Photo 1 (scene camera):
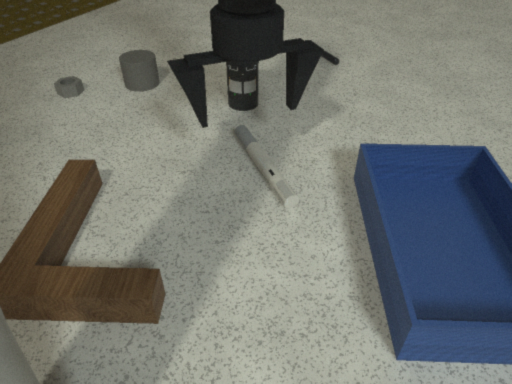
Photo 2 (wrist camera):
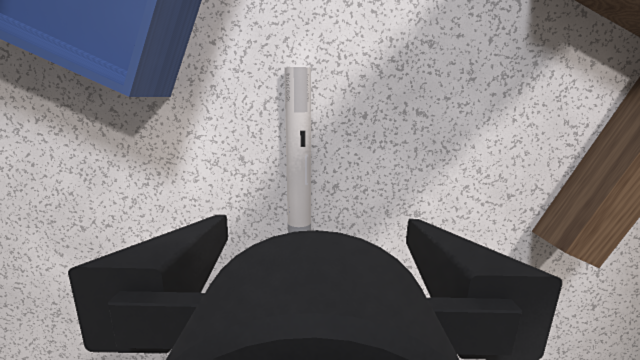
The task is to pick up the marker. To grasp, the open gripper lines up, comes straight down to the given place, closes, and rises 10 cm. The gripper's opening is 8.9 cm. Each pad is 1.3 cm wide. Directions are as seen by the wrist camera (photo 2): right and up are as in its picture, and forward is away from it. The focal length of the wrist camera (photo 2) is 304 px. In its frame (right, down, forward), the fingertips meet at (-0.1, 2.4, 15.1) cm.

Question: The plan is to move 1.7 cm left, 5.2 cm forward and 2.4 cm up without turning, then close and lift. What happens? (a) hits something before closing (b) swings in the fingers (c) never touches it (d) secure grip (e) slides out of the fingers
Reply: d

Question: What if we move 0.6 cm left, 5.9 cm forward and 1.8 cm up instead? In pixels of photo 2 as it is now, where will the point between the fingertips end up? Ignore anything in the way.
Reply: (310, 189)

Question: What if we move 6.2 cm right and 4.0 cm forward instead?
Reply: (416, 218)
